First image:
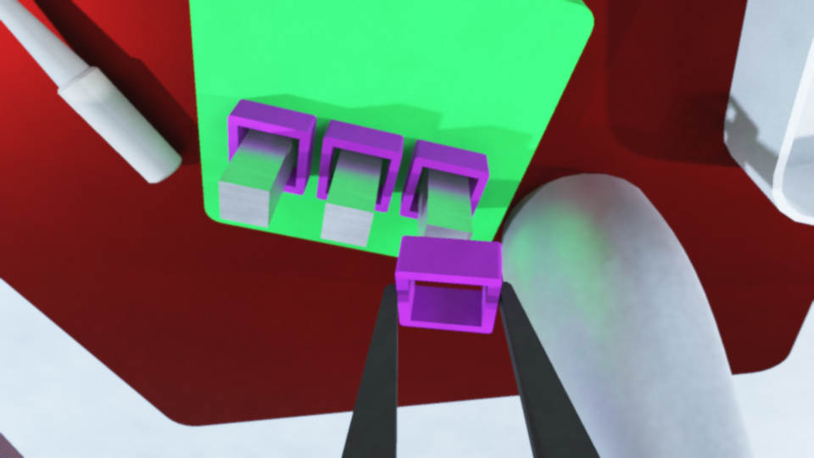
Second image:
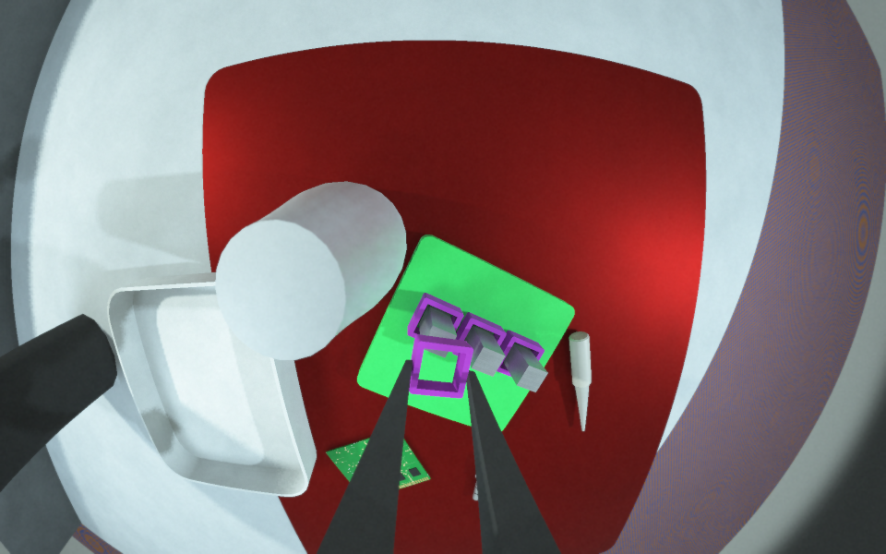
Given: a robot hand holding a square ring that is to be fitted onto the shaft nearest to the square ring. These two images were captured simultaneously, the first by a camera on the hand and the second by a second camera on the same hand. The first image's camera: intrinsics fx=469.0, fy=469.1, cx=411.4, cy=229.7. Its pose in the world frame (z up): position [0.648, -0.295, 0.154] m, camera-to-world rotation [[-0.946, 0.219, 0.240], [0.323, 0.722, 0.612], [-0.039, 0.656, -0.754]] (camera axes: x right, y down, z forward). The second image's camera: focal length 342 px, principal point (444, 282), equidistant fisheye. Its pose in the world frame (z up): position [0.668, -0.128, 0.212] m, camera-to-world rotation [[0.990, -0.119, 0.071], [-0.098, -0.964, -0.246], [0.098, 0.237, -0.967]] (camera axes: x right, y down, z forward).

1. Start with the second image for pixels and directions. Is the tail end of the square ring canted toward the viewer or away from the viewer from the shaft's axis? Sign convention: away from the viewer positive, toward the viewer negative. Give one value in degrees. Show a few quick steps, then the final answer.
Leading end at (436, 362)
10 mm back along its center line: (440, 369)
If it were straight, that would be at (438, 372)
The difference has a component of 1.8 px toward the viewer
At about 1.9 px/mm, that's 1.8 / 1.9 = 0.9 mm
Its tail end leans asin(0.9 / 10) = 5° that way, so its leading end points away from the viewer
Answer: -5

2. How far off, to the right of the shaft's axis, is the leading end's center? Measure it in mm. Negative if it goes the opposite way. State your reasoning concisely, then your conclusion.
Leading end at (436, 362), shaft at (438, 342)
Gap along the axis ≈ 14.3 mm
Pushed straight on, it lands at (434, 350)
Its miss has a component of 5.6 px to the left
Scale that way ≈ 1.92 px/mm
Offset = 5.6 / 1.92 = 2.9 mm
Answer: -2.9

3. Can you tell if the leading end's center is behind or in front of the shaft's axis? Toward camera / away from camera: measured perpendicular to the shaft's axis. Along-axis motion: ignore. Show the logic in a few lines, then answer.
The second image: leading end at (436, 362), shaft at (438, 342)
The first image: leading end at (449, 268), shaft at (443, 245)
Let g be the gap along the axis, d the offset away from the second image's camera, and s the offset to the right in the second image
s ≈ -2.9 mm
In the second image it looks 9.5 mm out along the axis: 0.41 g + 0.91 d + 0.02 s = 9.5
In the first image it looks 6.2 mm out along the axis: 0.68 g - 0.69 d + 0.24 s = 6.2
Solving: g = 14.3 mm, d = 4.1 mm
Answer: Behind

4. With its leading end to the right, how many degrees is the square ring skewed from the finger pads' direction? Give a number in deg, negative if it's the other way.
-8

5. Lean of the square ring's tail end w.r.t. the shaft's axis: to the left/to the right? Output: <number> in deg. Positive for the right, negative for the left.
7

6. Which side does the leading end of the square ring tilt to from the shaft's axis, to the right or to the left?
Left

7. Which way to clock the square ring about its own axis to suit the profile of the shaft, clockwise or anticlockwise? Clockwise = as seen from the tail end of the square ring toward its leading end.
Clockwise

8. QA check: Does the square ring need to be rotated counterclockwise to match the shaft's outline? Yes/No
No

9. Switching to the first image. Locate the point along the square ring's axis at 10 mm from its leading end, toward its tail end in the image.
(447, 298)

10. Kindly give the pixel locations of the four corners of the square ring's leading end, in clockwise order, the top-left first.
(401, 234), (502, 241), (492, 297), (405, 290)

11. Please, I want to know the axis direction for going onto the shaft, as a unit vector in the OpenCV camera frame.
[0.04, -0.66, 0.75]

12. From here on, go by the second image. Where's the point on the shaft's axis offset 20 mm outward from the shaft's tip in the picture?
(442, 359)

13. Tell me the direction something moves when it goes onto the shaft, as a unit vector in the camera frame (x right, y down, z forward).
[-0.10, -0.24, 0.97]

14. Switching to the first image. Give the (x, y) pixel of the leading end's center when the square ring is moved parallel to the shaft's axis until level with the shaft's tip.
(448, 233)
